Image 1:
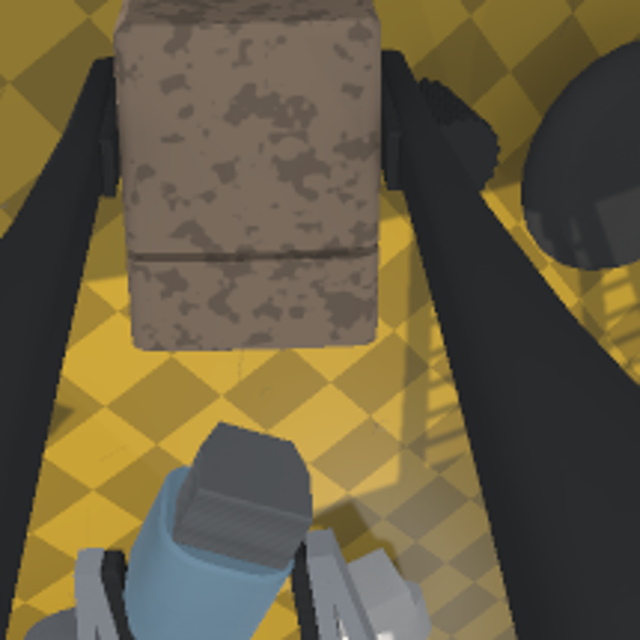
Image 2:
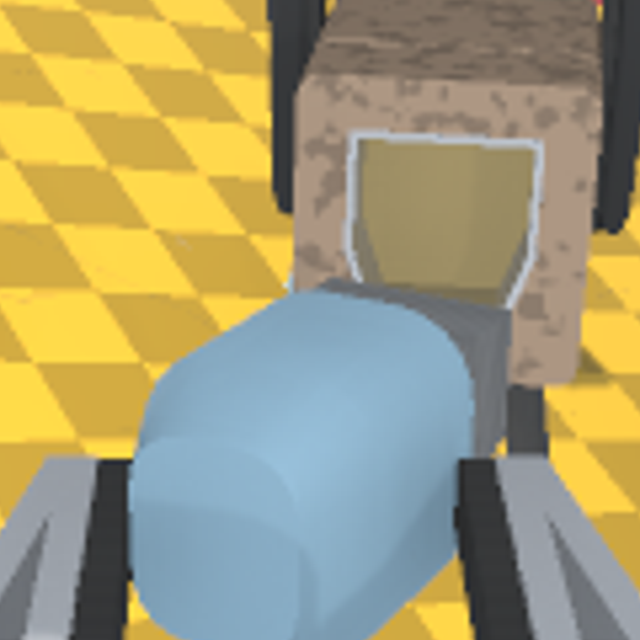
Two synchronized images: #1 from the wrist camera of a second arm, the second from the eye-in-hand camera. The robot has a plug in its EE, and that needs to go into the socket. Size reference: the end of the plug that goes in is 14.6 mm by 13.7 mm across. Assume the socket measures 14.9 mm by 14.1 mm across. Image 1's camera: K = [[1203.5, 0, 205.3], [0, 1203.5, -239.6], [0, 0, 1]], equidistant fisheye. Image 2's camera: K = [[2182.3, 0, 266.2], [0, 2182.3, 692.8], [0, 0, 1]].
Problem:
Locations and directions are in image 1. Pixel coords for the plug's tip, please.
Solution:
(257, 466)

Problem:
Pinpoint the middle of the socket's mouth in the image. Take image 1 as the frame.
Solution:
(253, 287)

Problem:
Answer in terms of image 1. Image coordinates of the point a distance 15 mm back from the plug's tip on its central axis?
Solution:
(212, 550)

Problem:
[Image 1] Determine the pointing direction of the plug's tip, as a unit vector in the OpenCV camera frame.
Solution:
[0.34, -0.94, -0.10]

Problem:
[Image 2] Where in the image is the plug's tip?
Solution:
(418, 391)

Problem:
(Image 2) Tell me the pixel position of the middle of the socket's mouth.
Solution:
(440, 235)

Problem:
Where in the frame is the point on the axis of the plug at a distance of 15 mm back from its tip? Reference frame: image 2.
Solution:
(319, 467)

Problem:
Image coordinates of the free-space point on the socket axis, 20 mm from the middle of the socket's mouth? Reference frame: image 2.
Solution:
(425, 324)

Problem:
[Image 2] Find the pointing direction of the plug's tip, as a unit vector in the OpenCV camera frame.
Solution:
[0.48, -0.43, 0.76]

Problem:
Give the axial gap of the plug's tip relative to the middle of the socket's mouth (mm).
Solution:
27 mm

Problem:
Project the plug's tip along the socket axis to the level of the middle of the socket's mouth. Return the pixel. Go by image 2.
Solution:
(438, 264)

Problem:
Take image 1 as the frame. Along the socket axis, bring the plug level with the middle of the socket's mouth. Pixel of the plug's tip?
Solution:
(253, 275)

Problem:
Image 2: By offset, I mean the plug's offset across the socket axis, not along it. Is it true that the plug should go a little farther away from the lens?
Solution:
No

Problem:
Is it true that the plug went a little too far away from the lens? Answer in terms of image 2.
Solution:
Yes

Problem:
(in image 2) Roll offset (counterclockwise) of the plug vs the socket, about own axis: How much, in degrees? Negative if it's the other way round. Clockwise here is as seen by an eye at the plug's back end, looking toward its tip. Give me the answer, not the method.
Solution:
1

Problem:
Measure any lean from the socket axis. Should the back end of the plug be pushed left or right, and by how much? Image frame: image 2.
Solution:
Right, 22°

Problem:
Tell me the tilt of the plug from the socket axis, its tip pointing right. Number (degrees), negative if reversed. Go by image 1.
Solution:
22

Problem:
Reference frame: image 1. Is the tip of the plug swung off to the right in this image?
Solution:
Yes.
